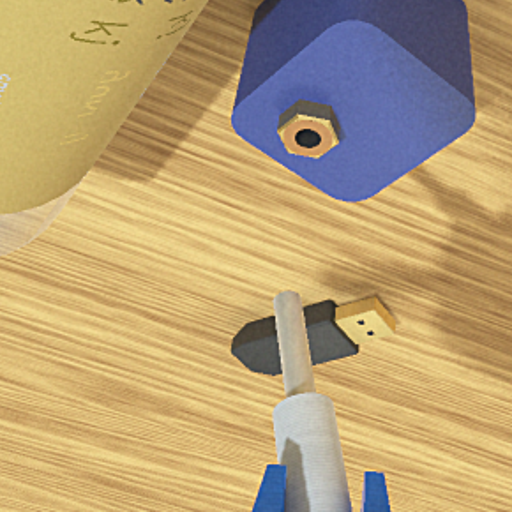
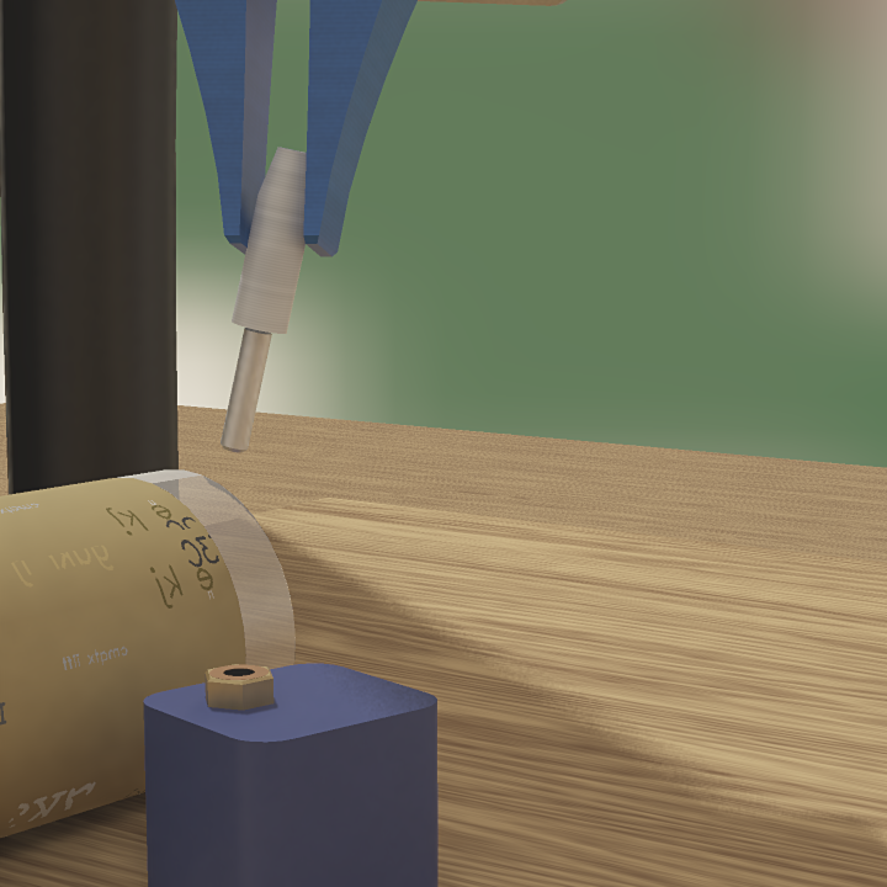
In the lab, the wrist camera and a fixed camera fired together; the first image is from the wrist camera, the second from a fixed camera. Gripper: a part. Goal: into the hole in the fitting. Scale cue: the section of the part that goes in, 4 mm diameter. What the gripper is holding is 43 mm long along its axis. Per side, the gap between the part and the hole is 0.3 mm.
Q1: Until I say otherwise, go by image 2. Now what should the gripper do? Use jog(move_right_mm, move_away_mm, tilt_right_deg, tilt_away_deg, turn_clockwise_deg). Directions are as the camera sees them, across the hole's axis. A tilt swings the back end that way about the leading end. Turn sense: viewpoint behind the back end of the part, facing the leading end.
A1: jog(0.3, -0.1, -13, 2, 0)
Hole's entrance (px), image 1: (308, 138)
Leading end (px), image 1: (286, 296)
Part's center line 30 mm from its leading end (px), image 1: (316, 502)
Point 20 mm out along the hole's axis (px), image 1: (296, 229)
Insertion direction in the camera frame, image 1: [0.05, -0.65, 0.75]
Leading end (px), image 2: (233, 450)
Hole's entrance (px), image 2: (239, 672)
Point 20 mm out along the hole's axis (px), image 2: (236, 536)
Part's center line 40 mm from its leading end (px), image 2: (291, 173)
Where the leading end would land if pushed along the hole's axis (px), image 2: (237, 672)
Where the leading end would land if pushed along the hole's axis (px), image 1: (306, 138)
